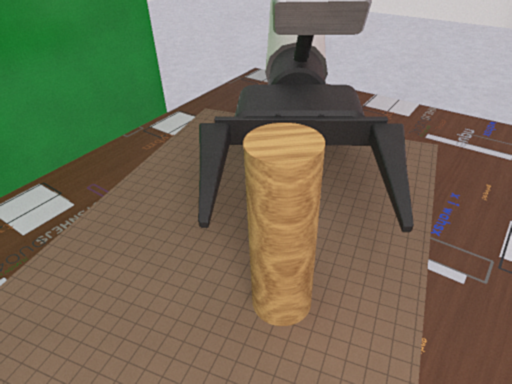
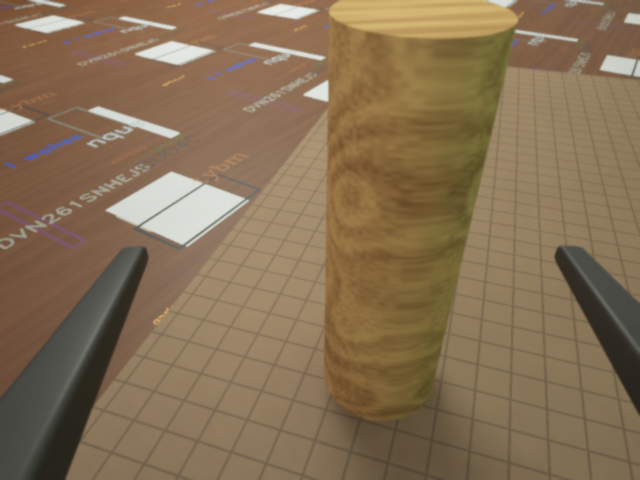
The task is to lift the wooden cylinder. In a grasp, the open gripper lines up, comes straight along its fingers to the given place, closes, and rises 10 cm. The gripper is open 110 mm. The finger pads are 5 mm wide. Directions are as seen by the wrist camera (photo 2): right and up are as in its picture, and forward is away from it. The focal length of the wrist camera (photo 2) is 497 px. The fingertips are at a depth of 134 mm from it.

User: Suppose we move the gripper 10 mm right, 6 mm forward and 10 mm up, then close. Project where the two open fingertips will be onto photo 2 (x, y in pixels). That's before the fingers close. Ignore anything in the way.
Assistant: (189, 217) and (579, 216)

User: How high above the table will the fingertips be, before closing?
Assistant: 63 mm

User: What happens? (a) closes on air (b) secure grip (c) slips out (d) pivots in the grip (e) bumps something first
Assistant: b

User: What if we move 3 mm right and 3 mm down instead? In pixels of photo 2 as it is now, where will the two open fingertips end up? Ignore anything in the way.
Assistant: (159, 265) and (567, 264)
